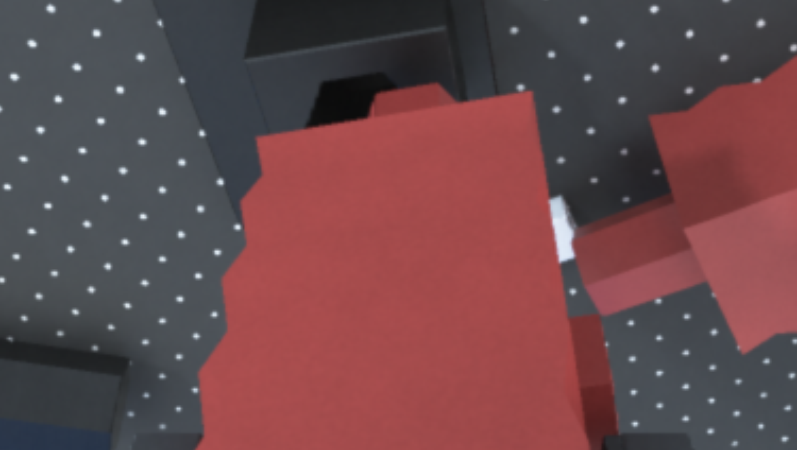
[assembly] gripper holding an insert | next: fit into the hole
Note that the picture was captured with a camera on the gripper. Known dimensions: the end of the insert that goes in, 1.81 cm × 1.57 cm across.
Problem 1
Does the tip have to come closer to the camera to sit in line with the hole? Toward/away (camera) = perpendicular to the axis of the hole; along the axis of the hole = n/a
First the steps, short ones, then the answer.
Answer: Tip at x=417, y=131, hole at x=363, y=121
Gap along the axis ≈ 7.1 mm
Pushed straight in, it lands at x=417, y=103
Its miss has a component of 18.0 px closer to the camera
Scale that way ≈ 5.35 px/mm
Offset = 18.0 / 5.35 = 3.4 mm
Answer: No
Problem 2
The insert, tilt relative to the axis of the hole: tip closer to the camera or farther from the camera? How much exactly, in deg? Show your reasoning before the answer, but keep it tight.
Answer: Tip at x=417, y=131
50 mm back along its center line: x=414, y=376
If it were straight, that would be at x=422, y=396
The difference has a component of 19.7 px closer to the camera
At about 5.9 px/mm, that's 19.7 / 5.9 = 3.3 mm
Its rear end leans asin(3.3 / 50) = 4° that way, so its tip points farther from the camera
Answer: 4° farther
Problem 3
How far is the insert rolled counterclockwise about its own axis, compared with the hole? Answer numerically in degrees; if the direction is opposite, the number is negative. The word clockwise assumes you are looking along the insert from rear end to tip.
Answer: +1
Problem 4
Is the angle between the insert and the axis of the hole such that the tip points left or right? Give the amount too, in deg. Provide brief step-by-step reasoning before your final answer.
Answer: Tip at x=417, y=131
50 mm back along its center line: x=414, y=376
If it were straight, that would be at x=422, y=396
The difference has a component of 9.3 px left
At about 9.09 px/mm, that's 9.3 / 9.09 = 1.0 mm
Its rear end leans asin(1.0 / 50) = 1° that way, so its tip points right
Answer: 1° right
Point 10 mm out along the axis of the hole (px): x=361, y=160
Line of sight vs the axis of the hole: 35°
